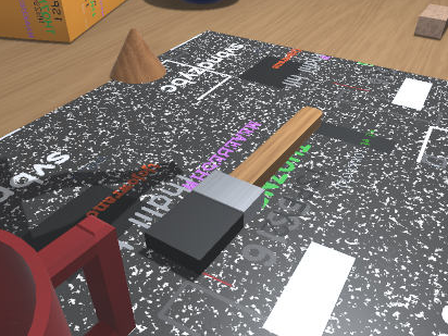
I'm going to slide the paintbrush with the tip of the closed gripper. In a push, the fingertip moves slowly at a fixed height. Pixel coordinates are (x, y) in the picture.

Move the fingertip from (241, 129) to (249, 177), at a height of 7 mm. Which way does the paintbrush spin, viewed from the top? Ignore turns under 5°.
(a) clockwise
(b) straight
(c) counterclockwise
a
